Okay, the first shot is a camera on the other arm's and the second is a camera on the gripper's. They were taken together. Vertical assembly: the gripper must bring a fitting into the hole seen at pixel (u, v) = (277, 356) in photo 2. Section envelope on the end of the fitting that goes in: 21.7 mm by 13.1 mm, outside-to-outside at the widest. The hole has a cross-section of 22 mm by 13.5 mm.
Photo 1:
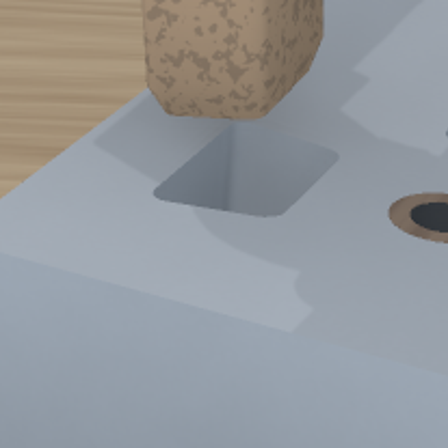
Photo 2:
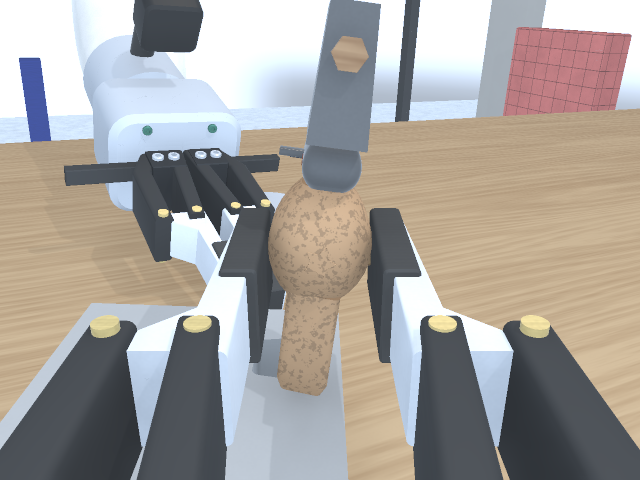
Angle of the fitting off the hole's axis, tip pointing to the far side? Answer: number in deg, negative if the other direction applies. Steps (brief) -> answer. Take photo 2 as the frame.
If it were straight, the fitting would be seen about 55° from end-on
It's seen about 59° from end-on
Its rear end leans 59 - 55 = 4° to the far side, so its tip points to the near side
Final answer: -4

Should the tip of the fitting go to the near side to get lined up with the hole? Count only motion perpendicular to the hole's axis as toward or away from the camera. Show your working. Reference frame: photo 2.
Photo 2: tip at (300, 375), hole at (277, 356)
Photo 1: tip at (241, 87), hole at (252, 170)
Let g be the gap along the axis, d the offset away from photo 2's camera, and s the offset to the right in photo 2
s ≈ 6.8 mm
In photo 2 it looks -5.1 mm out along the axis: 0.84 g + 0.55 d - 0.01 s = -5.1
In photo 1 it looks 8.8 mm out along the axis: 0.91 g - 0.39 d + 0.14 s = 8.8
Solving: g = 2.8 mm, d = -13.5 mm
Final answer: No
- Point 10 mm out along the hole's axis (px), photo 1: (260, 77)
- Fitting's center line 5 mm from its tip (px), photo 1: (240, 42)
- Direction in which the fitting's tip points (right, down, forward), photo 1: [0.08, 0.77, 0.63]
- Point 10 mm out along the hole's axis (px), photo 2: (277, 327)
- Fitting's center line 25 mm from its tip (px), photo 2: (312, 292)
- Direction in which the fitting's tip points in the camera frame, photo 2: [-0.13, 0.94, 0.31]
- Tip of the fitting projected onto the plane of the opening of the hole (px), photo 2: (300, 384)
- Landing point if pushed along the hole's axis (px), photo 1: (239, 111)

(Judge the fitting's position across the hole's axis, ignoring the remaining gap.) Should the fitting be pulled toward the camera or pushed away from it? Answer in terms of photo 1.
pulled

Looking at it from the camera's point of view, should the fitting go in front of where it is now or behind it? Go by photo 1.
front
